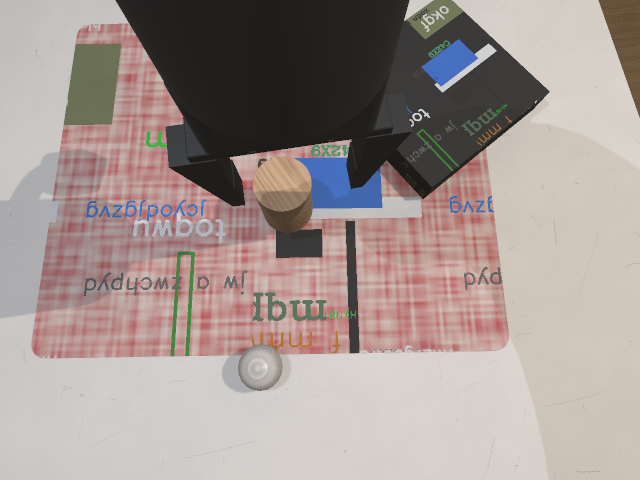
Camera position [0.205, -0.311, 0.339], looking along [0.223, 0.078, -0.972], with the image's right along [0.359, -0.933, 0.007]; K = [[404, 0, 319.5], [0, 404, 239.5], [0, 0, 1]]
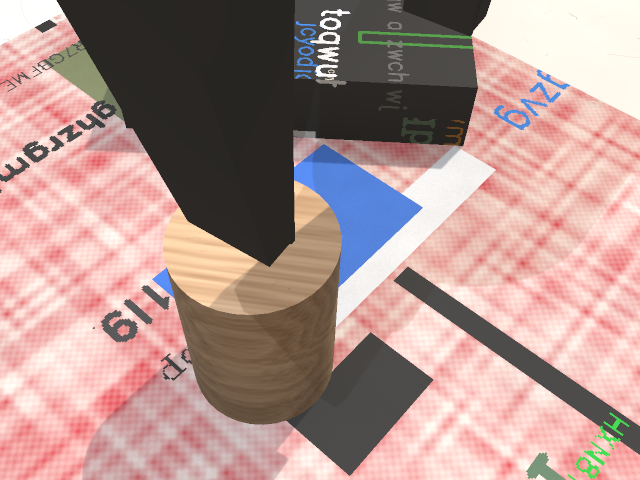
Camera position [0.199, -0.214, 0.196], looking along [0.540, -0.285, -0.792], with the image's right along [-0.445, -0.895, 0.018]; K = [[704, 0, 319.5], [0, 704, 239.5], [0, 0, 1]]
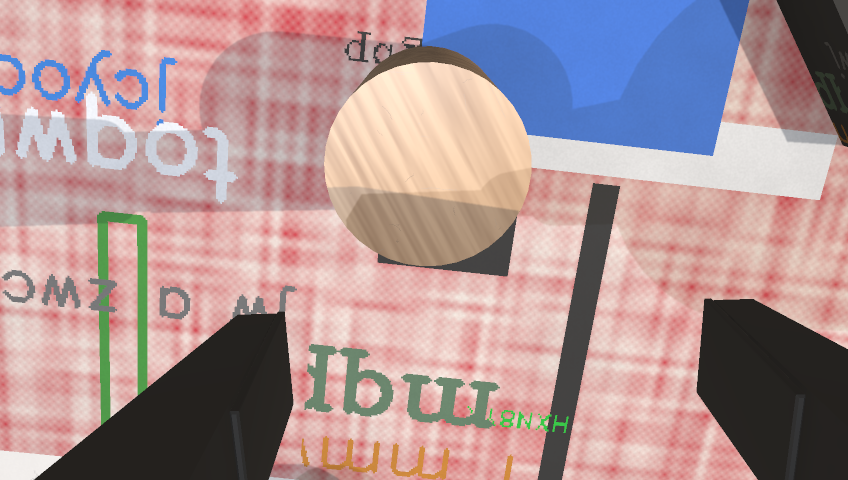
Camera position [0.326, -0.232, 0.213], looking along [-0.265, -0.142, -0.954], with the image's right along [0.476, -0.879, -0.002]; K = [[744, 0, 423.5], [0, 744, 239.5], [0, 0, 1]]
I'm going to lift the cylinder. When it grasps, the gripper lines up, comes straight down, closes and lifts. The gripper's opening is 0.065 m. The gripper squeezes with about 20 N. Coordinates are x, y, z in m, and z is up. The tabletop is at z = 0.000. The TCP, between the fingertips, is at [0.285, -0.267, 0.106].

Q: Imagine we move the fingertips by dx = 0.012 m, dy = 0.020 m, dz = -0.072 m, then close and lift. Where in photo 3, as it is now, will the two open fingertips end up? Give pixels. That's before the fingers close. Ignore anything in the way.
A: [288, 151] and [556, 142]

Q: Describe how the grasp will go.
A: It's held firmly, and lifts cleanly.
